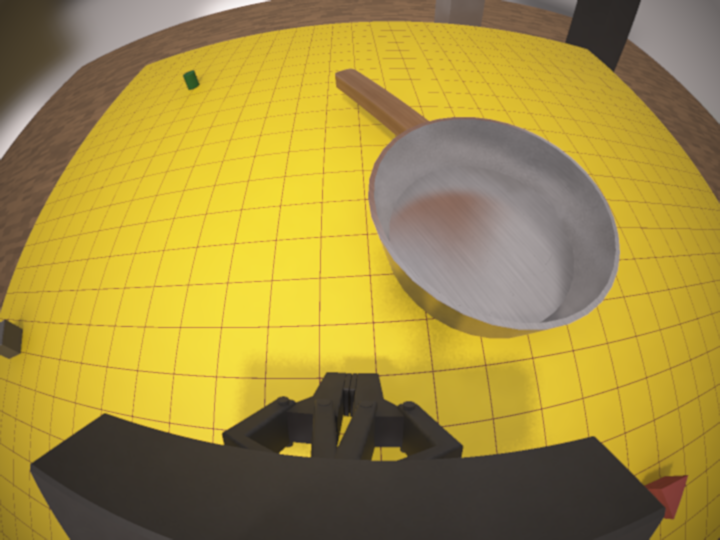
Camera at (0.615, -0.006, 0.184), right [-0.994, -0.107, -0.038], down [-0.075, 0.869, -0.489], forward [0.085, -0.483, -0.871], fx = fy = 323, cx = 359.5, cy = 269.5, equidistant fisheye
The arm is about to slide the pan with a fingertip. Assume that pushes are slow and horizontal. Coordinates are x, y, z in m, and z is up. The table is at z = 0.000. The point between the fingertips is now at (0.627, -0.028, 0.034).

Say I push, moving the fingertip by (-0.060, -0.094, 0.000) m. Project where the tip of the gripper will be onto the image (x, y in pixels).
(472, 229)

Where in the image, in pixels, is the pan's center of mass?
(485, 218)

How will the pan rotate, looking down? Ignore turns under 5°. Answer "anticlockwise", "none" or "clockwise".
none
